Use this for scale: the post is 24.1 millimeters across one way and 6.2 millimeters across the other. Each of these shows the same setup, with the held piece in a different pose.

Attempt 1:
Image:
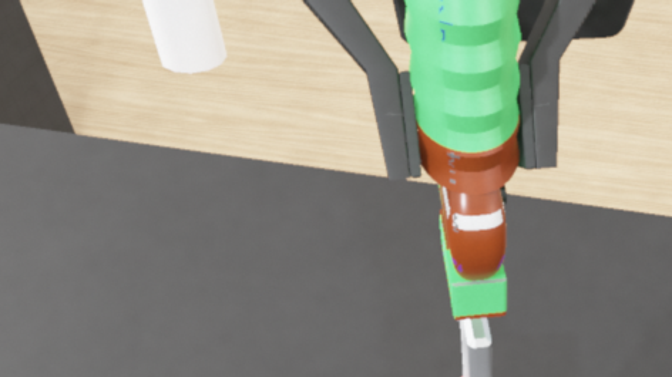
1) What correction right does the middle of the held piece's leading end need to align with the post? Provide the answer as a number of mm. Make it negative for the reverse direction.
0.0
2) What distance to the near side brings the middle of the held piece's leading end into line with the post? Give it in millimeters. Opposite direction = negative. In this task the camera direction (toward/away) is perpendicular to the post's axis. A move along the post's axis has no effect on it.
0.0
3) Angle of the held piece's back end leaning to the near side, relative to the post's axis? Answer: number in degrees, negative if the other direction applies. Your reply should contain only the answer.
0.0
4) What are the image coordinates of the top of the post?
(474, 311)

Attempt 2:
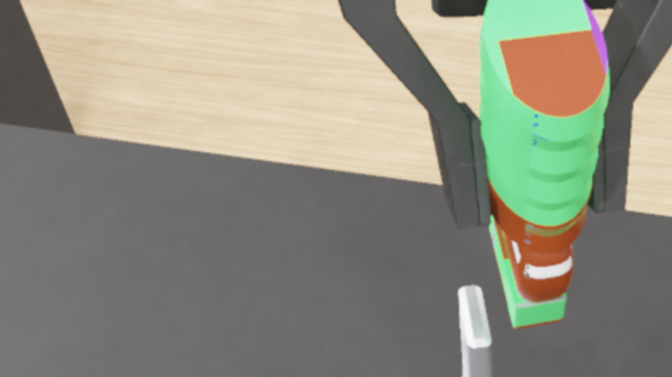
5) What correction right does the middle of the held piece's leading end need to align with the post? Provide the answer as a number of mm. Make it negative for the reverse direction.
-13.5
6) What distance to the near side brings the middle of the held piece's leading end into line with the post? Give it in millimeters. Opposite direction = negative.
+1.9
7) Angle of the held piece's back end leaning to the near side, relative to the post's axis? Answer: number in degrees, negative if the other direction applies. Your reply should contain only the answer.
+19.2
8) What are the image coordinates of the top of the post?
(474, 311)

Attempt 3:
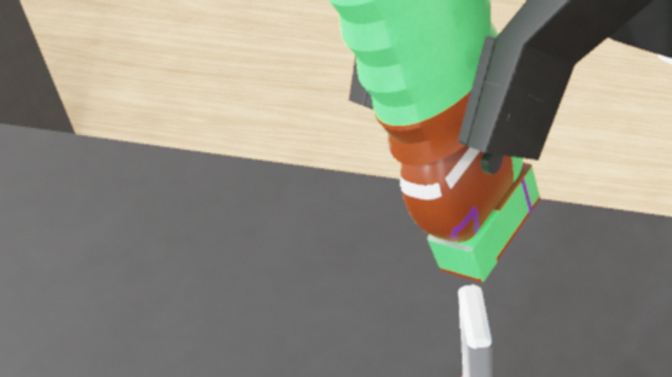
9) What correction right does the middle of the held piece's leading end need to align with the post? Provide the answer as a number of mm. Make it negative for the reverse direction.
-5.1
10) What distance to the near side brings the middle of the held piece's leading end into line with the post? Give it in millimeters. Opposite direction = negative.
+5.7
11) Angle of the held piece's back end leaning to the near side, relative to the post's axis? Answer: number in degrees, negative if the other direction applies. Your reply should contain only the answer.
+6.7
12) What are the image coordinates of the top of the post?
(474, 311)

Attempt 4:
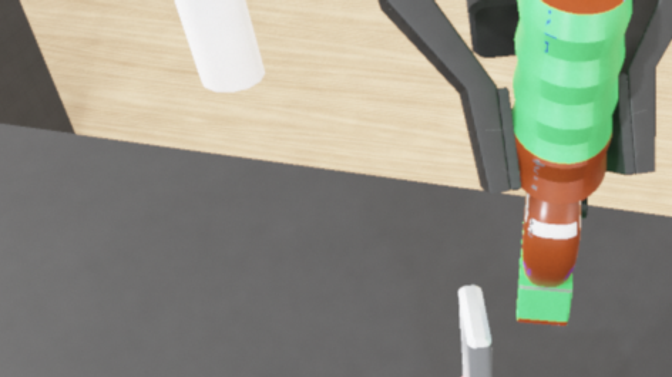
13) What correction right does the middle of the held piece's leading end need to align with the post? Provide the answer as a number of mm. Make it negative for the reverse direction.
-18.2
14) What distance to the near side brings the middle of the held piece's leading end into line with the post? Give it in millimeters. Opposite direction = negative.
+1.8
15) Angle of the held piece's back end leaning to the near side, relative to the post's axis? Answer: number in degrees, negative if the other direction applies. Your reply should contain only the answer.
-0.2
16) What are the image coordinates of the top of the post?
(474, 311)

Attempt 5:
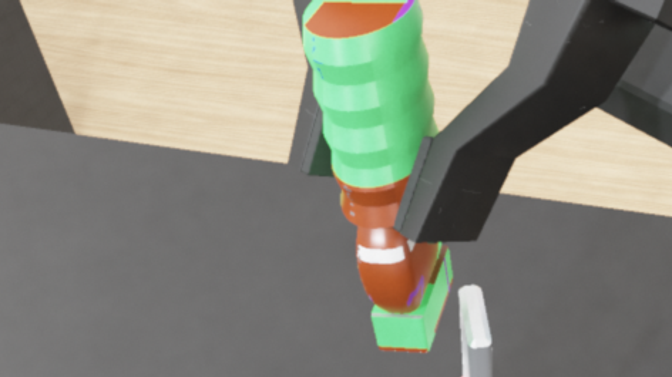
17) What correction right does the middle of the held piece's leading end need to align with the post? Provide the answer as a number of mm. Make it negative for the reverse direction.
+14.8
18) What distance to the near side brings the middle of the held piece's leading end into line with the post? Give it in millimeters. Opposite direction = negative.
-1.1
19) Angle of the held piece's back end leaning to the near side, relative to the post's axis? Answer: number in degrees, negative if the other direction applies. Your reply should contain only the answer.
-4.1
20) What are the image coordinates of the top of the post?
(474, 311)

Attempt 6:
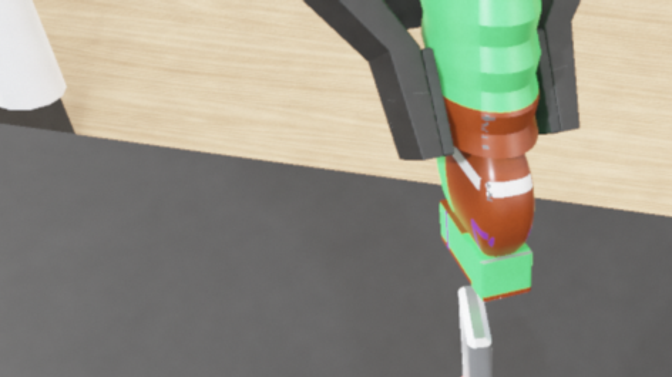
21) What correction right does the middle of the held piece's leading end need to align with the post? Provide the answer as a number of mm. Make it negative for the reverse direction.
-3.1
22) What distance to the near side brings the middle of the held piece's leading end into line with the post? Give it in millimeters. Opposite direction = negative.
+0.4
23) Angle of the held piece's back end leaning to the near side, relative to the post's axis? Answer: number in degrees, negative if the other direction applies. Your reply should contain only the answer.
-5.2
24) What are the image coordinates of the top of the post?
(474, 311)

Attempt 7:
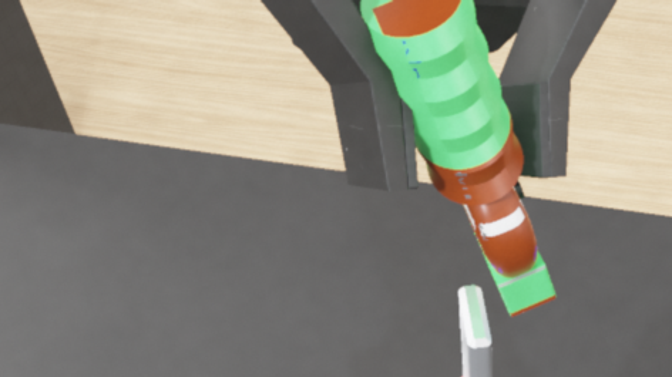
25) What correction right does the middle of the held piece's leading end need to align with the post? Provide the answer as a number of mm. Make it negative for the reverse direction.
-11.7
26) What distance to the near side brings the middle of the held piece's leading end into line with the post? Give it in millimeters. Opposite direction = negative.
+9.9
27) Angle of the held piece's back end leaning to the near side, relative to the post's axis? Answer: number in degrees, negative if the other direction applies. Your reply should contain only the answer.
+3.3
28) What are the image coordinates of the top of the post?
(474, 311)

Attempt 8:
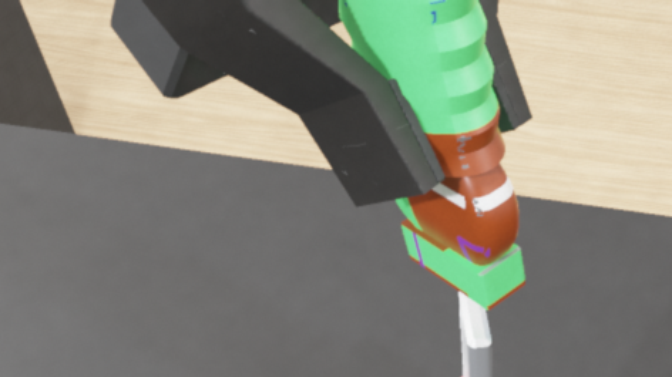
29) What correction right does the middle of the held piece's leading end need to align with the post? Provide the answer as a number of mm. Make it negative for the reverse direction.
+1.5
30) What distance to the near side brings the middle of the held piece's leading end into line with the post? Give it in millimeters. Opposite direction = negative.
-2.3
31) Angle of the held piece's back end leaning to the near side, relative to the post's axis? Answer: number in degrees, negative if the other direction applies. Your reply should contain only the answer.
+0.7
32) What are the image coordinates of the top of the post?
(474, 311)
